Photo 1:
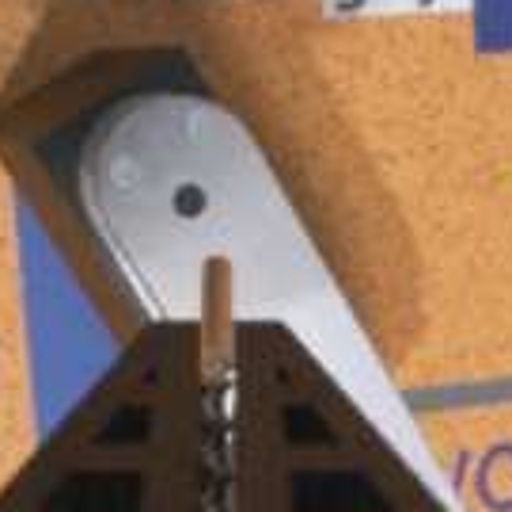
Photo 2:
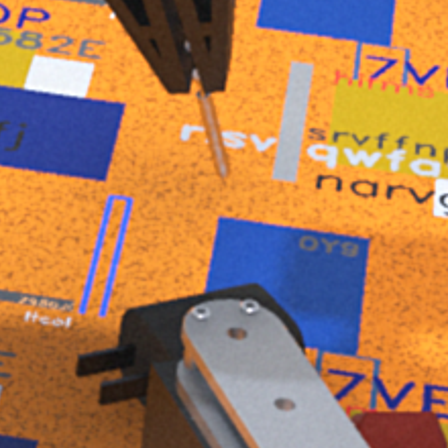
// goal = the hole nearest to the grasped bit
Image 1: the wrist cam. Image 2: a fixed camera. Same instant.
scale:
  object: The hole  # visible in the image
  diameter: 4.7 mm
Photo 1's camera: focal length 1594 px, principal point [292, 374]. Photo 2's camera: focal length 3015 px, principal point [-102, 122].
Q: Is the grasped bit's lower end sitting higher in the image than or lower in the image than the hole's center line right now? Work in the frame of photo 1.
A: Lower

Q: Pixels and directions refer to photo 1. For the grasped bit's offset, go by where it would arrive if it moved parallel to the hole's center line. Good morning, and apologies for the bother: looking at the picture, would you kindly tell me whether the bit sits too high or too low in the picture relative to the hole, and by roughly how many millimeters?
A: Too low, by 3 mm

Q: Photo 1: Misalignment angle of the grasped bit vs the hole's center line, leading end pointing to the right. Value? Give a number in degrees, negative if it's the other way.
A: +14

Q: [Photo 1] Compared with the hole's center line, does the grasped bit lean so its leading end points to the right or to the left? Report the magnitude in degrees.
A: Right, 14°

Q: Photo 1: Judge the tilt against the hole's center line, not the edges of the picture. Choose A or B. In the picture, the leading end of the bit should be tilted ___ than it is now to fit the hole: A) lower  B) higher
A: A
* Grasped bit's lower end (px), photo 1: [217, 268]
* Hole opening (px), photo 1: [189, 200]
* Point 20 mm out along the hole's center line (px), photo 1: [228, 215]
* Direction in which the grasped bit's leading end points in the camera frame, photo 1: [-0.04, -0.44, 0.90]
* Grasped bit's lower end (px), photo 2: [223, 173]
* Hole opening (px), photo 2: [237, 333]
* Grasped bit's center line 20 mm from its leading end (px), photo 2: [206, 104]
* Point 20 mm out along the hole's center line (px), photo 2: [247, 256]
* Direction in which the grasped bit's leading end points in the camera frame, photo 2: [0.25, 0.72, 0.64]
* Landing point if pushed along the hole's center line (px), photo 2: [202, 335]
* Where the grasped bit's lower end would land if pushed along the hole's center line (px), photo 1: [137, 228]
